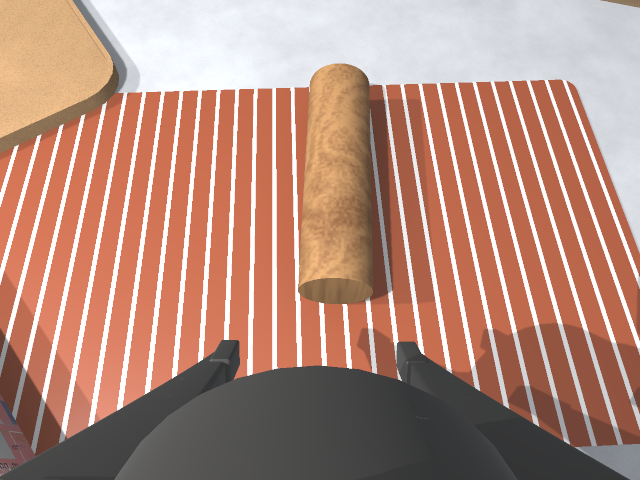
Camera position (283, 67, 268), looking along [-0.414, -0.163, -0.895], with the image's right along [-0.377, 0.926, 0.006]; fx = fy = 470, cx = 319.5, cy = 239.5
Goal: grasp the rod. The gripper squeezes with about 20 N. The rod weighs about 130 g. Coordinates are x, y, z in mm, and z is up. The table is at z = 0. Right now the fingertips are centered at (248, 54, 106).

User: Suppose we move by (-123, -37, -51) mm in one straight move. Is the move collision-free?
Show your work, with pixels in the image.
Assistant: Path of the gripper's tip: (318, 353) to (339, 146)
Height above the table: 106 mm to 55 mm
Nothing is in the way.
Answer: Yes.
